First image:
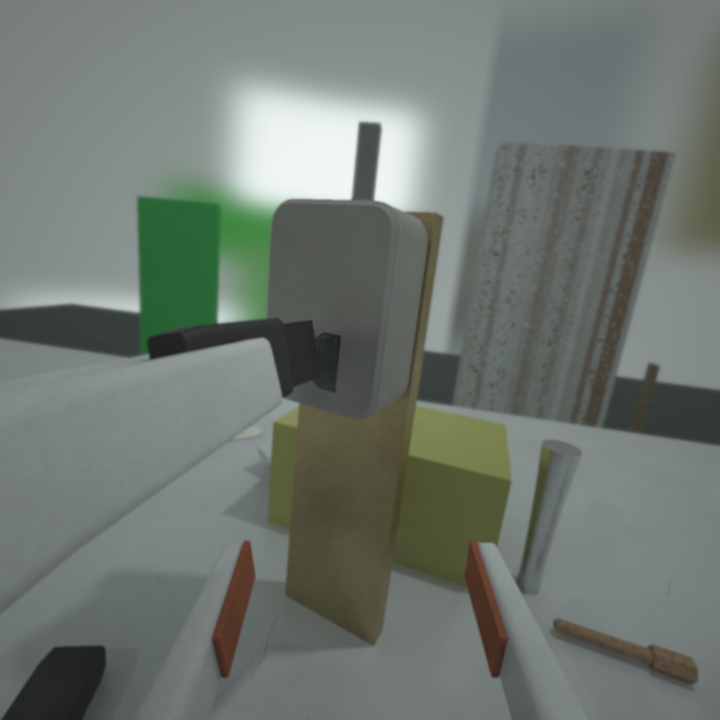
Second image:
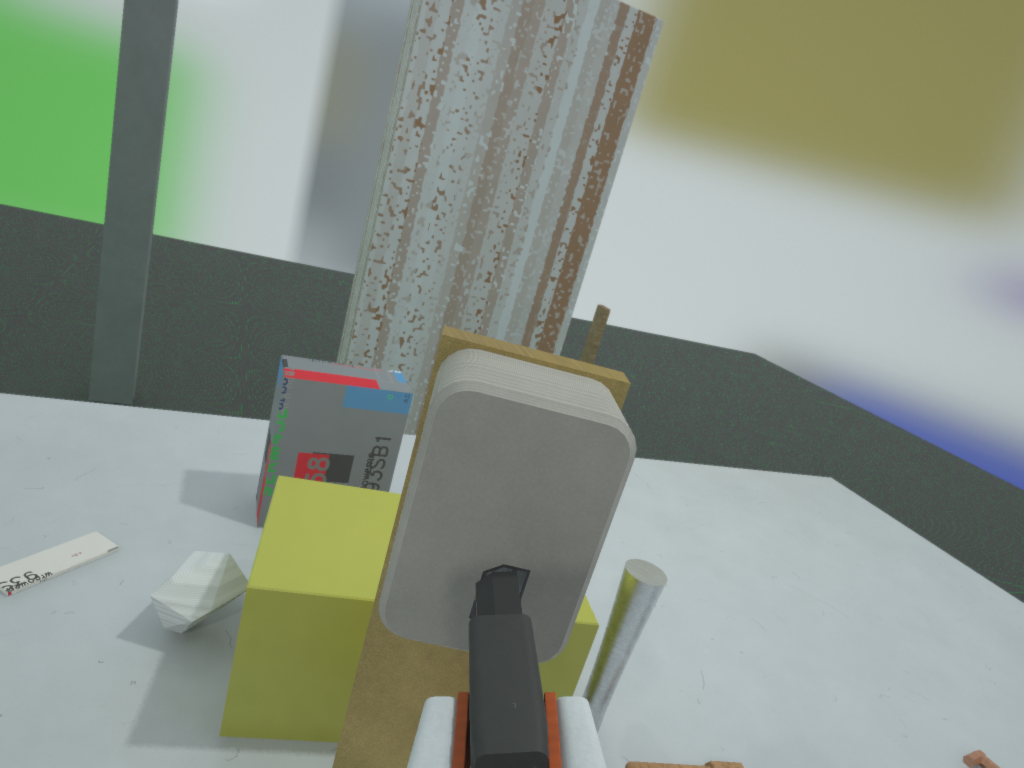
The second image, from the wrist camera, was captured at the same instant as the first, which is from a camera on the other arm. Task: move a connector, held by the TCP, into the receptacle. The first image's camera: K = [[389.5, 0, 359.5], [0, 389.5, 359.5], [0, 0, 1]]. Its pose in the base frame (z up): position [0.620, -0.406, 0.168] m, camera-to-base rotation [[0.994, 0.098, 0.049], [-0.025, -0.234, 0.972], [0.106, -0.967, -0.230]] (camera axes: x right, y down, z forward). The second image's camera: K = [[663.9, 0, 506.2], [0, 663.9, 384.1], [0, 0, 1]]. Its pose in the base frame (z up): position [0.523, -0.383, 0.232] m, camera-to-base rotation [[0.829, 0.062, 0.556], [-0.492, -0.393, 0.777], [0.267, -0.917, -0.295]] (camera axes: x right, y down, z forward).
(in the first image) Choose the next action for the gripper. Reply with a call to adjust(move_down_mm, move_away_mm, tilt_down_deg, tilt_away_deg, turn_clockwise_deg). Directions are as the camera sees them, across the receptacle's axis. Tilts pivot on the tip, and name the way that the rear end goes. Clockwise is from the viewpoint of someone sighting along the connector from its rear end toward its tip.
adjust(5.3, 0.3, 0, 2, 16)
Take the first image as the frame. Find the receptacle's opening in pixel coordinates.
(324, 361)
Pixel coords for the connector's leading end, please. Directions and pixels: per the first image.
(304, 349)
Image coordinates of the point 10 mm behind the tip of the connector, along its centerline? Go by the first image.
(285, 354)
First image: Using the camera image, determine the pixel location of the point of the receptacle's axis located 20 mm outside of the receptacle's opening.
(287, 372)
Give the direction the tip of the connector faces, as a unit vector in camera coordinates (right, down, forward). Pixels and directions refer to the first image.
[0.43, -0.15, 0.89]
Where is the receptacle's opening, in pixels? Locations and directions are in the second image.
(497, 599)
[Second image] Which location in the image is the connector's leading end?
(496, 605)
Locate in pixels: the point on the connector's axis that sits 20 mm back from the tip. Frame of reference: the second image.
(501, 668)
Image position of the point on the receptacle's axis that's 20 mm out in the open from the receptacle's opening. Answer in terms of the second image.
(499, 657)
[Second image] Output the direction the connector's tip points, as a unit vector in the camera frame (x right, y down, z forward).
[-0.06, -0.31, 0.95]
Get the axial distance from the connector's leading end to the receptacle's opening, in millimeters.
9
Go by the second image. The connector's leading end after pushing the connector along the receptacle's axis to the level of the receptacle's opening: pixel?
(495, 580)
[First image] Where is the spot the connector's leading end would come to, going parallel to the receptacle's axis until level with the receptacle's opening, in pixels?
(321, 346)
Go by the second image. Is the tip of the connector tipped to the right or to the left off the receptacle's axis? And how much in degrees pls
2° left
